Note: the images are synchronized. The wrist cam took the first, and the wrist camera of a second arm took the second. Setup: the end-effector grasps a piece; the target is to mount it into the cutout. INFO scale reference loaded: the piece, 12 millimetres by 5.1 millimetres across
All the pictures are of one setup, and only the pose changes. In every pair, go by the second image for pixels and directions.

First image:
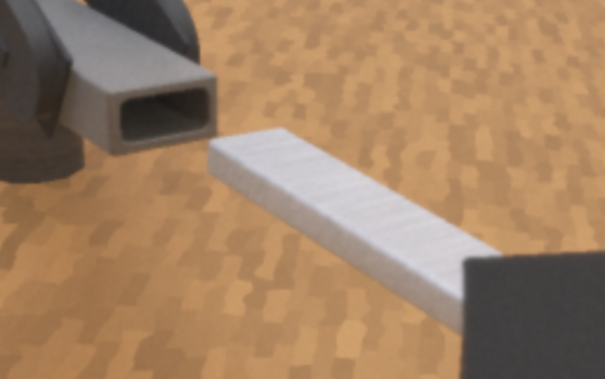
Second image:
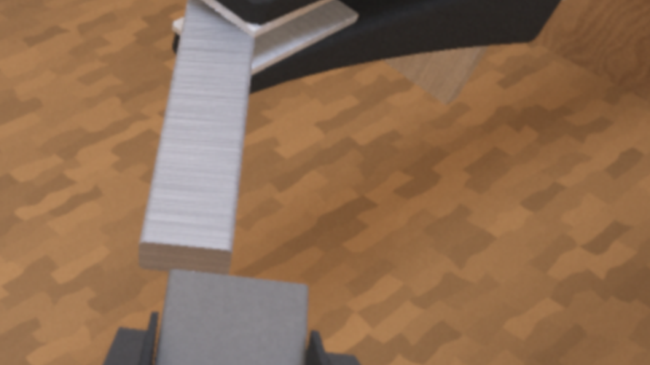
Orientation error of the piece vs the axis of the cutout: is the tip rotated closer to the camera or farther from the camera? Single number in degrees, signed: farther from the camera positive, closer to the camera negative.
-1

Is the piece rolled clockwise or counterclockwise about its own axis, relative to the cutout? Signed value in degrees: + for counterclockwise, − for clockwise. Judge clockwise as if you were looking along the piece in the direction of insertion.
-1

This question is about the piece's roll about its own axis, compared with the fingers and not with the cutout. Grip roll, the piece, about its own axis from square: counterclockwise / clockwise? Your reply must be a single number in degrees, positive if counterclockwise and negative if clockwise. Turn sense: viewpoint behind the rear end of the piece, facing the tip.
-10

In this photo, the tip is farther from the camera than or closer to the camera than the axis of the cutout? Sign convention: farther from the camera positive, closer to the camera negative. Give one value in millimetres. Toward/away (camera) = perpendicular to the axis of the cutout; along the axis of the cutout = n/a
3

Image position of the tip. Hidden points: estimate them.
x=184, y=259

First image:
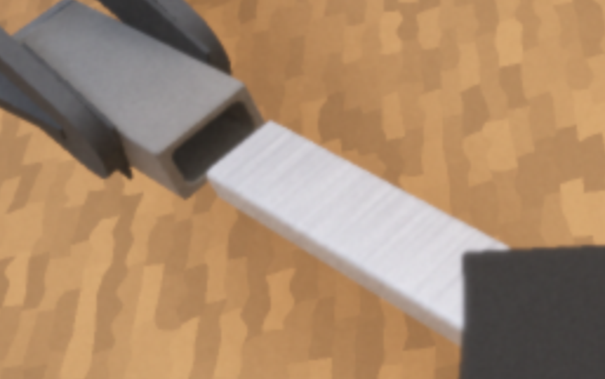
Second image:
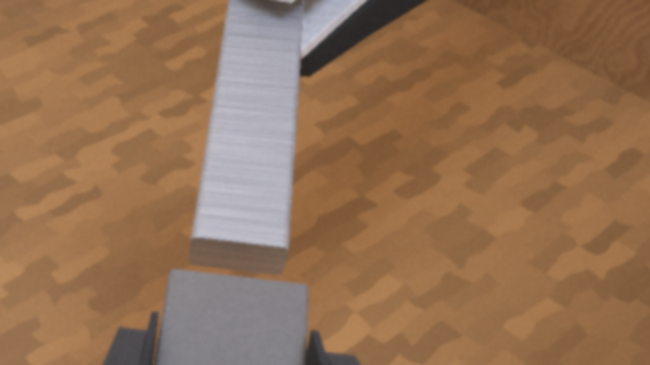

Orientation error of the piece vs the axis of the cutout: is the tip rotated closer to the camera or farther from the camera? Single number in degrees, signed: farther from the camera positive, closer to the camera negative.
0

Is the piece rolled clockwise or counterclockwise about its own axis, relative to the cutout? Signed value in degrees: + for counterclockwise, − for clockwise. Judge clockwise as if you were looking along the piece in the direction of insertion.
0

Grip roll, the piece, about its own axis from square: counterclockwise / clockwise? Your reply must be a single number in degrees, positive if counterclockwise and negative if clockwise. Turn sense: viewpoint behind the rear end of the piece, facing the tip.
20

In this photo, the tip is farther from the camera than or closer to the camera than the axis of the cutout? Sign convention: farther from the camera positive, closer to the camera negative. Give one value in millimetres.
0

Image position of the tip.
x=237, y=256

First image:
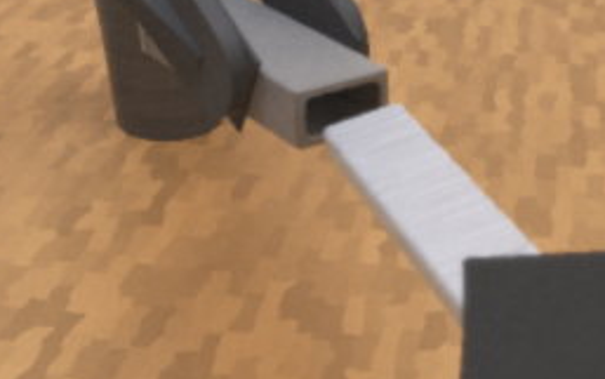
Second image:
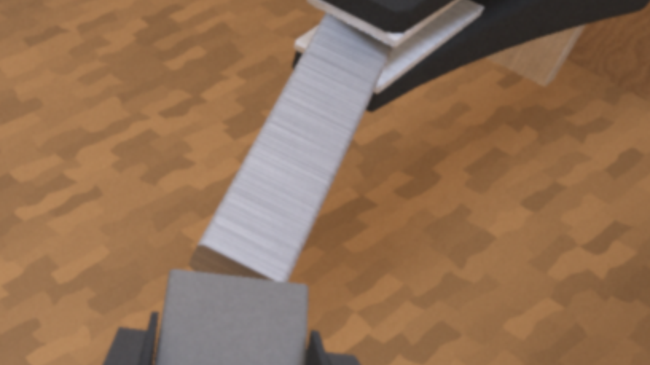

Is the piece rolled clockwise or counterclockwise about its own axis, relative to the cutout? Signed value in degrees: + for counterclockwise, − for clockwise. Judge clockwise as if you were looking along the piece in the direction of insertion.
12

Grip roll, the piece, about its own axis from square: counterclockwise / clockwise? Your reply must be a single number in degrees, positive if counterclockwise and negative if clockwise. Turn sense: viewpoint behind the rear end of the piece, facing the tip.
10

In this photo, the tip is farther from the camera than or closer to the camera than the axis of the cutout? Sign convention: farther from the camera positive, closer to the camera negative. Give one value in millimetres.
2

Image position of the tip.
x=235, y=276

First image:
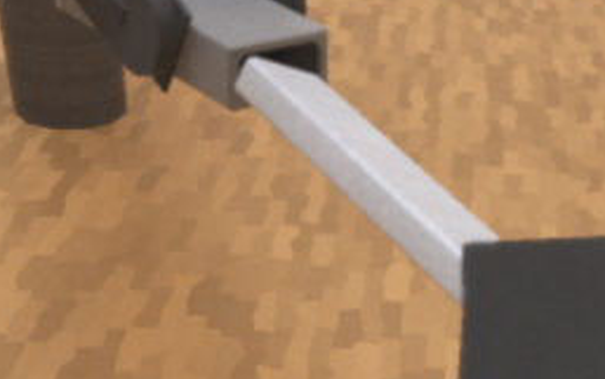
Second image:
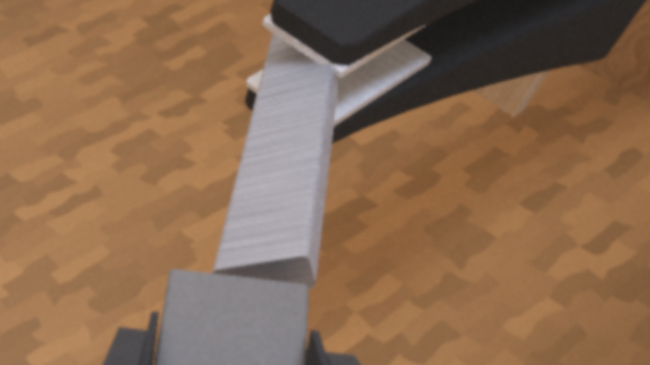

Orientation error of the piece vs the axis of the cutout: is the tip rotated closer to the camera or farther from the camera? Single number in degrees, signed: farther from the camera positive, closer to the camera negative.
-8

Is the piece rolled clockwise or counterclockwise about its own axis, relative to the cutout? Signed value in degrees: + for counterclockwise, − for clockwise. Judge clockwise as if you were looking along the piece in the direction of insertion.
-24

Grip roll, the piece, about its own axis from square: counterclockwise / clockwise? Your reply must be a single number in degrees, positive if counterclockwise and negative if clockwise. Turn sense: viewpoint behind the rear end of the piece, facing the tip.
-30

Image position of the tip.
x=262, y=279

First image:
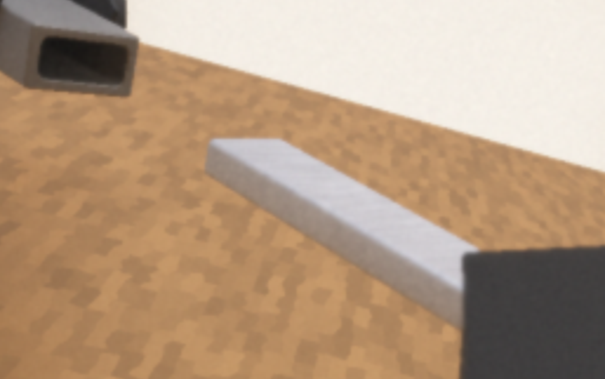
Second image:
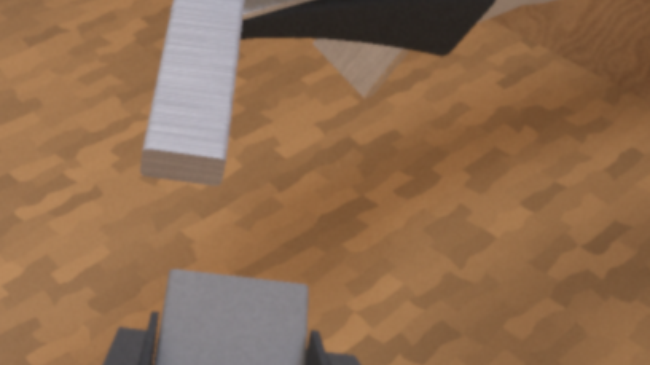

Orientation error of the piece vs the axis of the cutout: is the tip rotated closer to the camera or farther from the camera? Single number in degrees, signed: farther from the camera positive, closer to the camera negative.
0

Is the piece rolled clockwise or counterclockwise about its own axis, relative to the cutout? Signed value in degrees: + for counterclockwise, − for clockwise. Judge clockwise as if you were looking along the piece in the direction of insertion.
3

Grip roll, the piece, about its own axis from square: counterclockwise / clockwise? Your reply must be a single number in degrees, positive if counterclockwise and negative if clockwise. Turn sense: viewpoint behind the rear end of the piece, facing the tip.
-19

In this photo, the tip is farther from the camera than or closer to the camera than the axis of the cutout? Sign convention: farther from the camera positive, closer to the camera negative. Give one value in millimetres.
4

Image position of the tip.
x=182, y=167
